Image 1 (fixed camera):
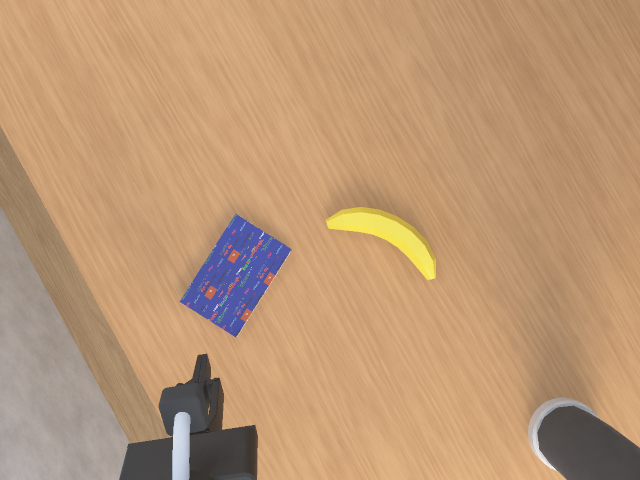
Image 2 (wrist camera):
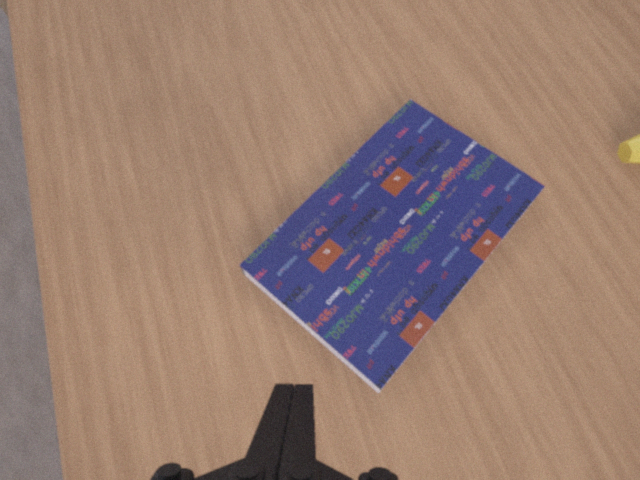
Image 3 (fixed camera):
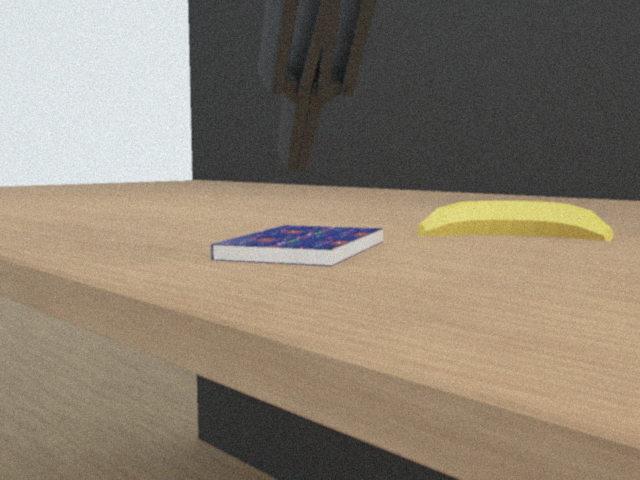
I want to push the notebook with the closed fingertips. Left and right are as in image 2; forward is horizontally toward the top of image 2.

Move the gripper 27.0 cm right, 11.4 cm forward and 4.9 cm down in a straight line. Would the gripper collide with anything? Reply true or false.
true
